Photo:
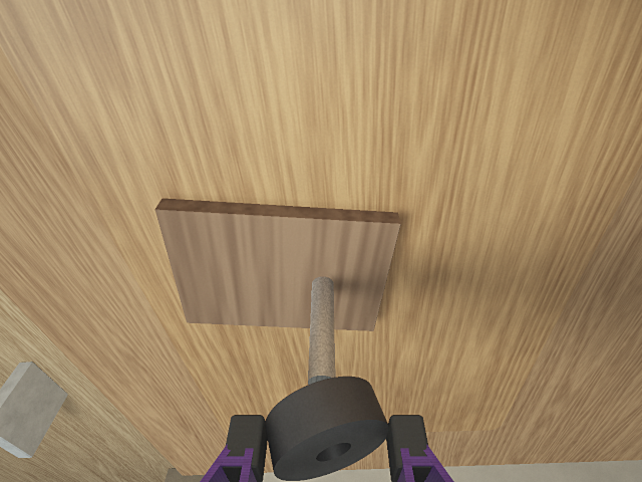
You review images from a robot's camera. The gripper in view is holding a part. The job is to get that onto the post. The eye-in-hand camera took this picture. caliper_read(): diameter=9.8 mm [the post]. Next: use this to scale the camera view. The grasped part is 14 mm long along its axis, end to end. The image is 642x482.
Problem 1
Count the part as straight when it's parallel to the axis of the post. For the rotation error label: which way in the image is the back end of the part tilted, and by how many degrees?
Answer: Right, 18°
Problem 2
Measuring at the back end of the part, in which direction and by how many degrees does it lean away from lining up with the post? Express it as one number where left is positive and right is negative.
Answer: -18°
